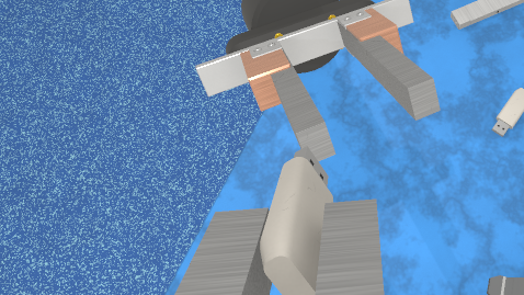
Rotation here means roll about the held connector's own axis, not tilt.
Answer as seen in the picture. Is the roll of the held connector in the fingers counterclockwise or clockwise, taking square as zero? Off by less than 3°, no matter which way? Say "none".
Counterclockwise
